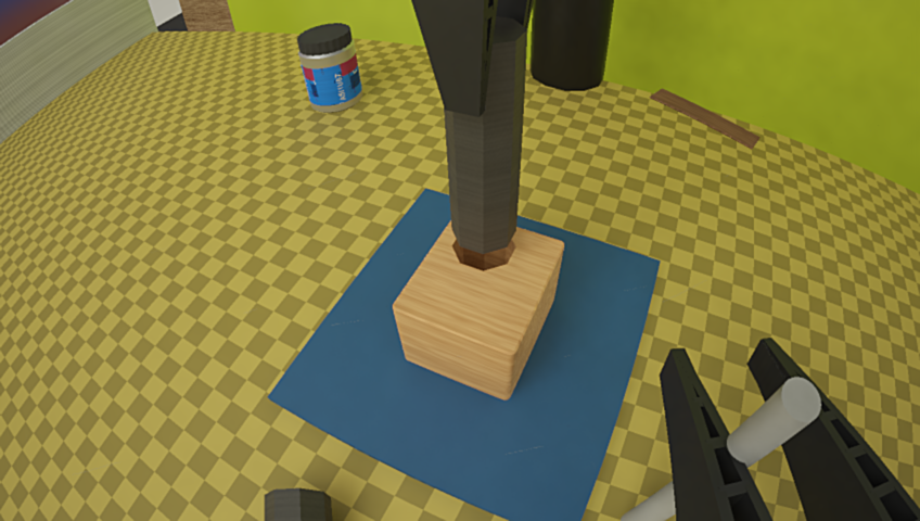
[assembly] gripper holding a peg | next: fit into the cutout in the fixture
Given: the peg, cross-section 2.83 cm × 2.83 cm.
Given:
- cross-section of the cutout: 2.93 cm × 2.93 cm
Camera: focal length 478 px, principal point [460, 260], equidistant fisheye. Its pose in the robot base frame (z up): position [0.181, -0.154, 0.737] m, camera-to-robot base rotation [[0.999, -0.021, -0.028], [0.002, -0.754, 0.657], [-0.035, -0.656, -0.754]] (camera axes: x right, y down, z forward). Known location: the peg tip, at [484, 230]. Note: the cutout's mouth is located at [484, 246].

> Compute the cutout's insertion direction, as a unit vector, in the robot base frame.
[0.00, 0.00, -1.00]
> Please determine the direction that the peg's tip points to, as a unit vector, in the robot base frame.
[0.00, 0.00, -1.00]
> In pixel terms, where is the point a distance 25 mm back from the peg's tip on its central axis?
[484, 189]
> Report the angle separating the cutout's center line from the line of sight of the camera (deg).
43
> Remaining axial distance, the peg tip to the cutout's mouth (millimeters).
11 mm
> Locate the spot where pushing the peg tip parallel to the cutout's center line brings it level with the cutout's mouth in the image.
[483, 246]
